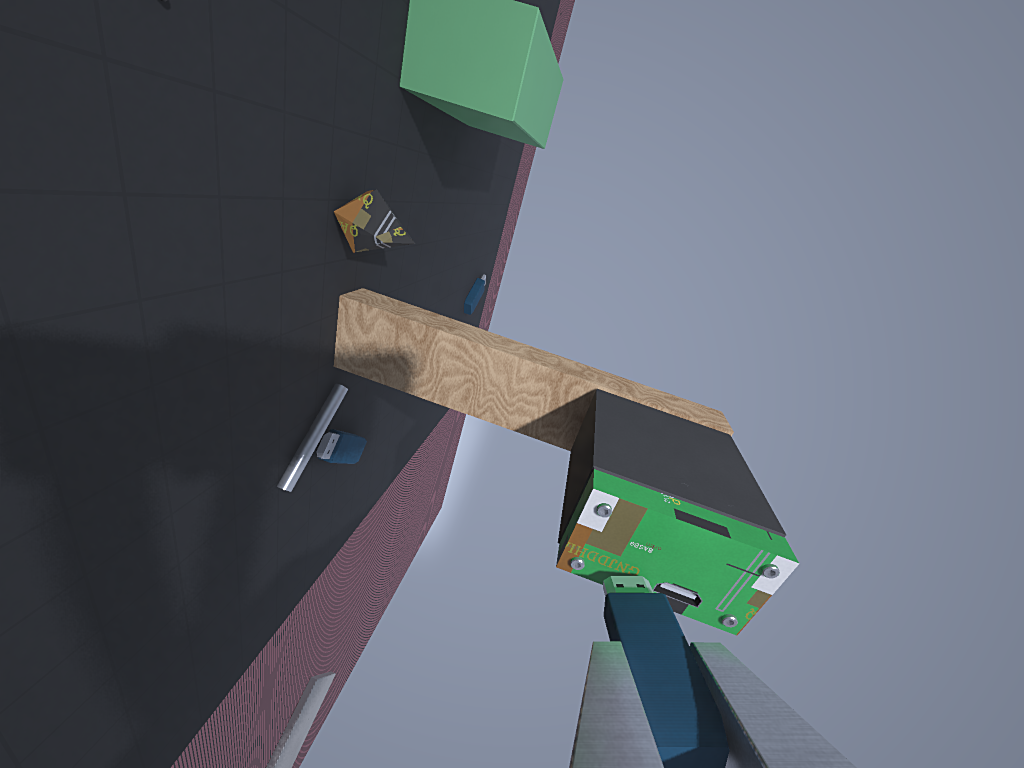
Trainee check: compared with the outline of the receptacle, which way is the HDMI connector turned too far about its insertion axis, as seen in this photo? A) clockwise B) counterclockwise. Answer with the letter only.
B
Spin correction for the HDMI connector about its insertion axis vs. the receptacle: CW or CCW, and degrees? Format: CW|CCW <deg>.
CW 15.7
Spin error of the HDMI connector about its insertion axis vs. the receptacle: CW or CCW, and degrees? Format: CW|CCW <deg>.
CCW 15.7
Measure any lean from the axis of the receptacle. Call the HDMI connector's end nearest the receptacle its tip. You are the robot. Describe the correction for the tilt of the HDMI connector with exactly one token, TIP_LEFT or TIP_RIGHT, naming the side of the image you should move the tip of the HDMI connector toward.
TIP_RIGHT
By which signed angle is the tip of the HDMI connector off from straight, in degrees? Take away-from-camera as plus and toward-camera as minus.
+4.2°
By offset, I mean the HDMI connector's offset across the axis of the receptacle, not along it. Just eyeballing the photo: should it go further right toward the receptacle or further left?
It should go further right.
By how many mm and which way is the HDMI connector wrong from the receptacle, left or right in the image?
15 mm left
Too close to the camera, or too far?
Too close.
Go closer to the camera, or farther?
Farther.
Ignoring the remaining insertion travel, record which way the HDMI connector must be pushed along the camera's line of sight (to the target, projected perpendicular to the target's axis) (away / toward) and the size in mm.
Away, 8 mm
